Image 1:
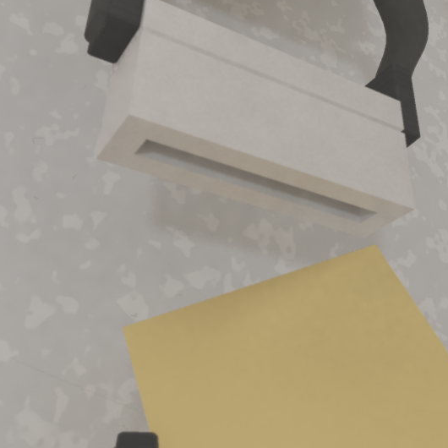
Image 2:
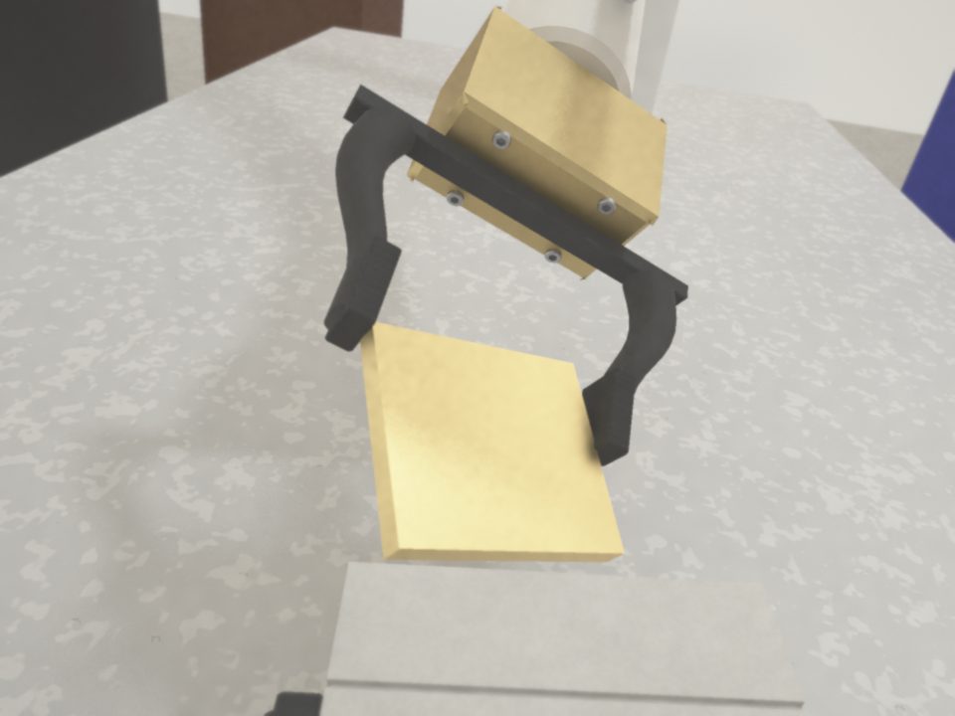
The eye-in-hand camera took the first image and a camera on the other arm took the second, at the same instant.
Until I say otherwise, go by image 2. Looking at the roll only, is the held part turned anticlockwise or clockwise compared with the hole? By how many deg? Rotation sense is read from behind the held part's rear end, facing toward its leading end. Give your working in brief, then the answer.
Across its leading end, its midline runs from (391, 554) to (615, 558)
Matched to the hole, that would run from (373, 577) to (647, 537)
So it's rolled about 28° anticlockwise
Final answer: Anticlockwise, 28 deg
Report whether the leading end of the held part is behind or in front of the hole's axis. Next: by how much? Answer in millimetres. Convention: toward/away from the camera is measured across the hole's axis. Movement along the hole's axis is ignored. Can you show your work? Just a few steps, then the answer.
Image 2: leading end at (515, 556), hole at (550, 606)
Image 1: leading end at (255, 291), hole at (264, 185)
Let g be the gap along the axis, d the offset away from image 2's camera, and s the offset to the right in image 2
s ≈ -6.0 mm
In image 2 it looks 9.8 mm out along the axis: 0.81 g - 0.59 d - 0.02 s = 9.8
In image 1 it looks 22.4 mm out along the axis: 0.87 g + 0.38 d - 0.32 s = 22.4
Solving: g = 19.2 mm, d = 9.9 mm
Final answer: Behind, 9.9 mm
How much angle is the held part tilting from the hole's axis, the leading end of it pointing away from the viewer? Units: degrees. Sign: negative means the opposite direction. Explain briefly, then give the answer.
Leading end at (515, 556)
30 mm back along its center line: (489, 423)
If it were straight, that would be at (511, 454)
The difference has a component of 41.3 px toward the viewer
At about 3.29 px/mm, that's 41.3 / 3.29 = 12.6 mm
Its rear end leans asin(12.6 / 30) = 25° that way, so its leading end points away from the viewer
Final answer: +25
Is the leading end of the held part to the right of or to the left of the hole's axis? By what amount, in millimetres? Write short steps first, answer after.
Leading end at (515, 556), hole at (550, 606)
Gap along the axis ≈ 19.2 mm
Pushed straight in, it lands at (518, 641)
Its miss has a component of 34.2 px to the left
Scale that way ≈ 5.68 px/mm
Offset = 34.2 / 5.68 = 6.0 mm
Final answer: Left, 6.0 mm
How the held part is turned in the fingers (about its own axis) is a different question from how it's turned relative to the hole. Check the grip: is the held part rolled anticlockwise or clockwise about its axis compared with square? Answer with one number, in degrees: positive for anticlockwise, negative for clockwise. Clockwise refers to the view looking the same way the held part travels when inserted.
+3
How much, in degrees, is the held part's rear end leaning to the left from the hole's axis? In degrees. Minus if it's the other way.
+8
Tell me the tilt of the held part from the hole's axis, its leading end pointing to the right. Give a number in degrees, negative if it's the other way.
+8
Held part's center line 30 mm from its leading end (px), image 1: (316, 422)
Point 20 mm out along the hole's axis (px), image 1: (264, 274)
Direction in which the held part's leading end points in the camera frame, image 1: [-0.36, -0.63, 0.69]
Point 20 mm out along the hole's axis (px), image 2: (543, 518)
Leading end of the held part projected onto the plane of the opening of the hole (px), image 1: (256, 210)
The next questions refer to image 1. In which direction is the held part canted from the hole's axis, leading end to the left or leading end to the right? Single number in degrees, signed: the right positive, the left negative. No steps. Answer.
-22
